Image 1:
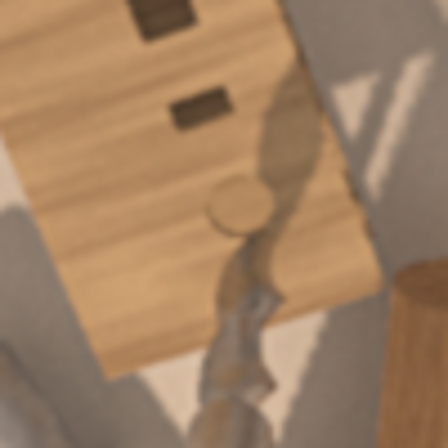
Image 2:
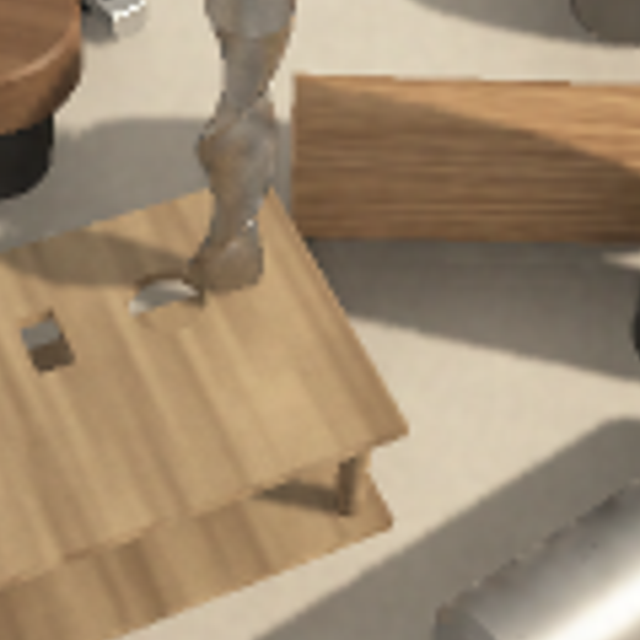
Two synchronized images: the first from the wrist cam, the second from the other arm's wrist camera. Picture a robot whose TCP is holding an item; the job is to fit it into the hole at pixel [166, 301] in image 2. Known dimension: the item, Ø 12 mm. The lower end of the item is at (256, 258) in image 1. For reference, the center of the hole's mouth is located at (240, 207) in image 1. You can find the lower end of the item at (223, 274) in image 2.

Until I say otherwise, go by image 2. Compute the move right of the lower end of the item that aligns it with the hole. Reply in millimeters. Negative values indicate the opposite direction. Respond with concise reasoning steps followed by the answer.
Leading end at (223, 274), hole at (166, 301)
Gap along the axis ≈ 2.8 mm
Pushed straight in, it lands at (223, 284)
Its miss has a component of 57.1 px right
Scale that way ≈ 6.4 px/mm
Offset = 57.1 / 6.4 = 8.9 mm
Final answer: -8.9

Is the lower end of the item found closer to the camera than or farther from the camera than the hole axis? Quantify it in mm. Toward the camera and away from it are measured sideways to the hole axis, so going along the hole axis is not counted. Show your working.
Image 2: leading end at (223, 274), hole at (166, 301)
Image 1: leading end at (256, 258), hole at (240, 207)
Let g be the gap along the axis, d the offset away from image 2's camera, and s the offset to the right in image 2
s ≈ 8.9 mm
In image 2 it looks 3.9 mm out along the axis: 0.61 g + 0.79 d - 0.02 s = 3.9
In image 1 it looks 3.1 mm across the axis (right is positive): 1.0 d = 3.1
Solving: g = 2.7 mm, d = 3.1 mm
Final answer: 3.1 mm farther

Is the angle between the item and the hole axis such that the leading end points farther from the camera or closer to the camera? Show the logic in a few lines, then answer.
If it were straight, the item would be seen about 38° from end-on
It's seen about 35° from end-on
Its back end leans 38 - 35 = 3° closer to the camera, so its leading end points farther from the camera
Final answer: Farther

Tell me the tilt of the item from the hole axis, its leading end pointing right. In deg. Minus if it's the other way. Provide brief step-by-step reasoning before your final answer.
Leading end at (223, 274)
50 mm back along its center line: (244, 63)
If it were straight, that would be at (227, 46)
The difference has a component of 16.6 px right
At about 7.44 px/mm, that's 16.6 / 7.44 = 2.2 mm
Its back end leans asin(2.2 / 50) = 3° that way, so its leading end points left
Final answer: -3
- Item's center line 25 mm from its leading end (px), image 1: (247, 319)
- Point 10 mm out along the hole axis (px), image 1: (240, 226)
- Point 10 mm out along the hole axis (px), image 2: (165, 261)
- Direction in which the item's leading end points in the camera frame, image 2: [-0.15, 0.60, 0.78]
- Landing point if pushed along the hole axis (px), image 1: (256, 252)

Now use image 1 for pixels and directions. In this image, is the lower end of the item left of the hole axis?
No

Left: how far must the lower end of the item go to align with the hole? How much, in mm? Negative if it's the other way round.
3.0
